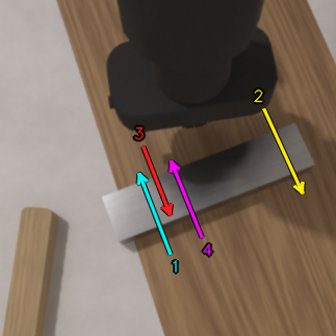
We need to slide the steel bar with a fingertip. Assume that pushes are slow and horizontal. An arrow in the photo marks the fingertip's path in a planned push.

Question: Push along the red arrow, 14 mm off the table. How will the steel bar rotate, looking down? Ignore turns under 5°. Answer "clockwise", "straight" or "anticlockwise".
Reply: anticlockwise
